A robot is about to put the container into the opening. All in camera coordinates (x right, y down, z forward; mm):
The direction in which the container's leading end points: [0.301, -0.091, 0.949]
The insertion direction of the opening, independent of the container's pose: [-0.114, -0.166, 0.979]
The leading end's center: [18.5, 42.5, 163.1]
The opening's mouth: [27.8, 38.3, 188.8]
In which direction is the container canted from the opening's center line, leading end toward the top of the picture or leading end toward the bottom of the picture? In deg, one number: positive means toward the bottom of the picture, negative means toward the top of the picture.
4
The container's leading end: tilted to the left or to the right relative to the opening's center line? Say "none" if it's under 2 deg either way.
right
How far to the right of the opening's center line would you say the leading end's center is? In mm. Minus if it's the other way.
-12
